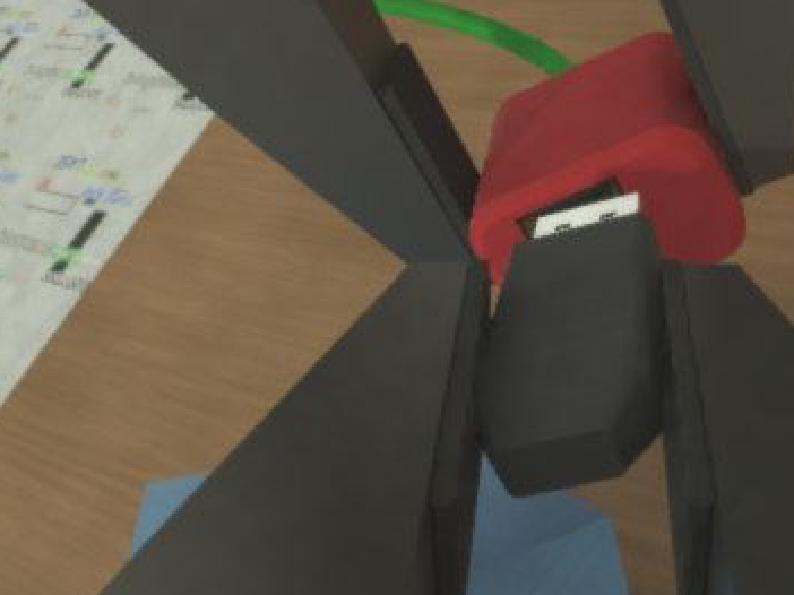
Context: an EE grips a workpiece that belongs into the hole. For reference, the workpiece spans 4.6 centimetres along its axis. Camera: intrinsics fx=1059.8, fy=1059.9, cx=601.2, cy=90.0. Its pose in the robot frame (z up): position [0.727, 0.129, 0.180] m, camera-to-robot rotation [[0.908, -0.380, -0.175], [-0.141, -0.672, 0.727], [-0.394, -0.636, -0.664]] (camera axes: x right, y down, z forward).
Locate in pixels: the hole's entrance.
(574, 215)
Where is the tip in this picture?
(593, 218)
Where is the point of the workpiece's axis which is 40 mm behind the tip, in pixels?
(564, 424)
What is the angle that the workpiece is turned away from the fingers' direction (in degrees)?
5°
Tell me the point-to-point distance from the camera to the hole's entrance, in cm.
15.0 cm
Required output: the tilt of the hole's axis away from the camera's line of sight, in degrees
31°
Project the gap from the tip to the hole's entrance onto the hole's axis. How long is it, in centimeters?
0.7 cm
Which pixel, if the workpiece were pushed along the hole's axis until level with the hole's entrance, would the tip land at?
(594, 192)
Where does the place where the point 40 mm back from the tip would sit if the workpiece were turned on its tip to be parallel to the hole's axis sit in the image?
(588, 429)
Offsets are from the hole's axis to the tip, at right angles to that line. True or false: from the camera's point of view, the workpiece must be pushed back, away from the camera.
True
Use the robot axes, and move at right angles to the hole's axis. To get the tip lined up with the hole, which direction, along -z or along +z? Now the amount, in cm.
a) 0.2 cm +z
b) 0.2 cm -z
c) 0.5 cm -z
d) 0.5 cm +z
b
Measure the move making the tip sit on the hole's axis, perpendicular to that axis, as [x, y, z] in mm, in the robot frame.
[-4.0, -0.7, -2.0]
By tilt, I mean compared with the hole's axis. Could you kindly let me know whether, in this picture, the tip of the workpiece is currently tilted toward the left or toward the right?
The tip is tilted toward the right.
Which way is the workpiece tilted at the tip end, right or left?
Right
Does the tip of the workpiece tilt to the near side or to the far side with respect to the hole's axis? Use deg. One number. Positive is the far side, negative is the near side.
1
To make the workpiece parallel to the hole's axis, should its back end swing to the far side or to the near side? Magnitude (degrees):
far side, 1°
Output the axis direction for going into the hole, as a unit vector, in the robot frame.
[0.00, 0.94, -0.35]
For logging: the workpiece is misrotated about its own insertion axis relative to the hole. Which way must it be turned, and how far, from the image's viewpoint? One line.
counterclockwise 8 degrees
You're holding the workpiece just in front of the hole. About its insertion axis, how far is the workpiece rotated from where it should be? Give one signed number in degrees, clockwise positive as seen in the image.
+8°
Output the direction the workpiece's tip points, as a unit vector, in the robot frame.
[0.05, 0.92, -0.38]
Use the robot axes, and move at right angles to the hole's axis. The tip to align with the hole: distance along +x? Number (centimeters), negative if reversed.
-0.4
